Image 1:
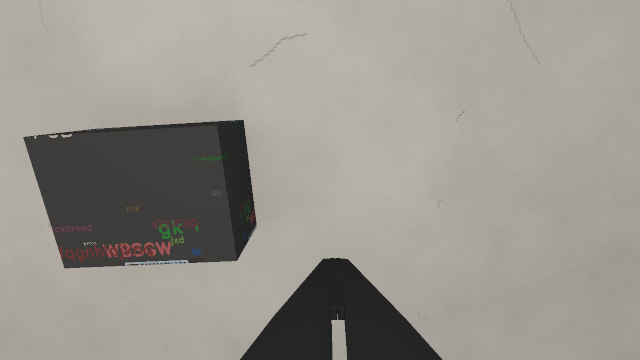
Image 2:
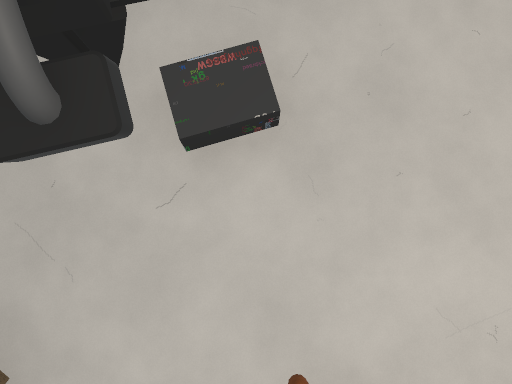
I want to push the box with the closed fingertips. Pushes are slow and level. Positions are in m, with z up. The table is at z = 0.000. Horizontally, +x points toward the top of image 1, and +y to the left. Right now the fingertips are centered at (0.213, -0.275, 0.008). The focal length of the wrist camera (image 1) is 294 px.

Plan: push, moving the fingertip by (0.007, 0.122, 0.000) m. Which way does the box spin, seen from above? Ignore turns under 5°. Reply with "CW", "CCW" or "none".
none
